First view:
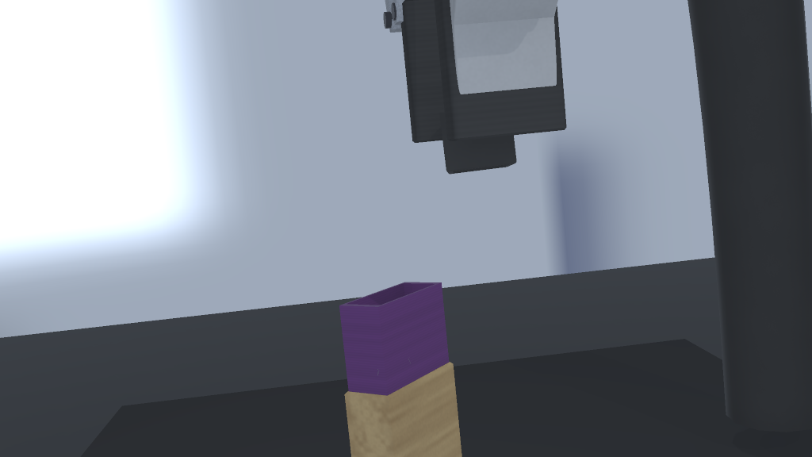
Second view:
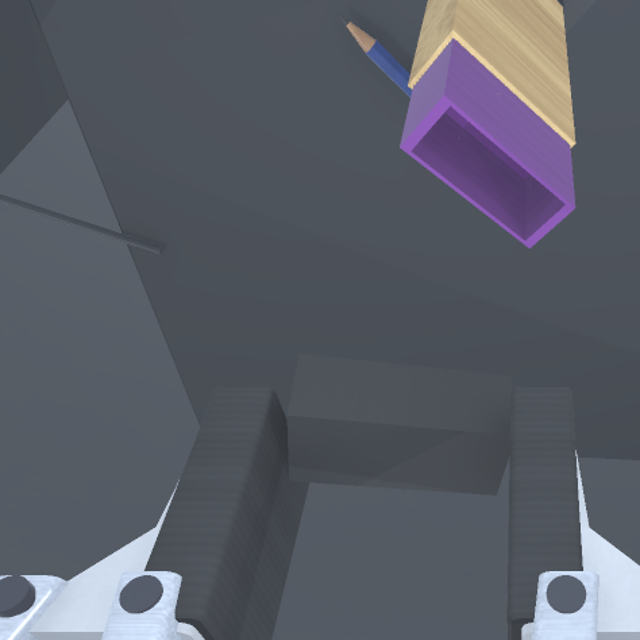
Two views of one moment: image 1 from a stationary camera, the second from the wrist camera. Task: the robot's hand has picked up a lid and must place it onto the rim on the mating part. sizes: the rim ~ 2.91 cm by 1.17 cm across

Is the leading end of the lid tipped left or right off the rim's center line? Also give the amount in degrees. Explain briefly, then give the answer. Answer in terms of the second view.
Leading end at (403, 397)
10 mm back along its center line: (401, 444)
If it were straight, that would be at (396, 444)
The difference has a component of 4.5 px right
At about 6.52 px/mm, that's 4.5 / 6.52 = 0.7 mm
Its tail end leans asin(0.7 / 10) = 4° that way, so its leading end points left
So: left, 4°
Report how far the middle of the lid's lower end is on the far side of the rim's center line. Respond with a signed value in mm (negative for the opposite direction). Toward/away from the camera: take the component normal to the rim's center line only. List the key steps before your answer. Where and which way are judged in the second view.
The second view: leading end at (403, 397), rim at (490, 178)
The first view: leading end at (479, 169), rim at (392, 293)
Let g be the gap along the axis, d the offset away from the second view's camera, and s the offset to the right in the second view
s ≈ -10.4 mm
In the second view it looks 35.2 mm out along the axis: 0.51 g + 0.86 d + 0.07 s = 35.2
In the first view it looks 27.3 mm out along the axis: 0.98 g - 0.01 d + 0.18 s = 27.3
Solving: g = 30.0 mm, d = 24.0 mm
So: 24.0
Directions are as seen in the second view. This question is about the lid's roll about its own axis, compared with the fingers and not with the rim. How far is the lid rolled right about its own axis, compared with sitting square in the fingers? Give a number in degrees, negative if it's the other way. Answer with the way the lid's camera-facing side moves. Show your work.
Across its leading end, its midline runs from (299, 387) to (501, 406)
Square in the fingers, that would run from (302, 402) to (503, 392)
So it's rolled about 13° right
So: 13
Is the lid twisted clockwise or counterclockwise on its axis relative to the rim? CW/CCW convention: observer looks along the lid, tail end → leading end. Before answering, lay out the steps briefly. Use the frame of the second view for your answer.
Across its leading end, its midline runs from (299, 387) to (501, 406)
Matched to the rim, that would run from (314, 351) to (480, 436)
So it's rolled about 30° counterclockwise
So: counterclockwise
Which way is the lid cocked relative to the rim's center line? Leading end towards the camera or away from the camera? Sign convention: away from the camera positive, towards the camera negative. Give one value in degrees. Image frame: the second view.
1
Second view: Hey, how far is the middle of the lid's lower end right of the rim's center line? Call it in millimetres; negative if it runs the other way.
-10.4
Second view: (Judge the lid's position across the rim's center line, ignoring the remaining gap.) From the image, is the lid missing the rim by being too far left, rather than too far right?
Yes
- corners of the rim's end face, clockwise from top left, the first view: (339, 305), (404, 282), (441, 282), (378, 306)
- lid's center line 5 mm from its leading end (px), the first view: (477, 148)
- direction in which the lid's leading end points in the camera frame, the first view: [0.12, 0.99, 0.04]
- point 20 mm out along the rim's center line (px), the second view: (486, 250)
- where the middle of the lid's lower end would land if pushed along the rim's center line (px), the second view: (420, 282)
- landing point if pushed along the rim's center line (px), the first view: (490, 291)
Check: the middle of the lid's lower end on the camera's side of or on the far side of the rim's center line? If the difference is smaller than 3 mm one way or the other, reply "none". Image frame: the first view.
camera's side
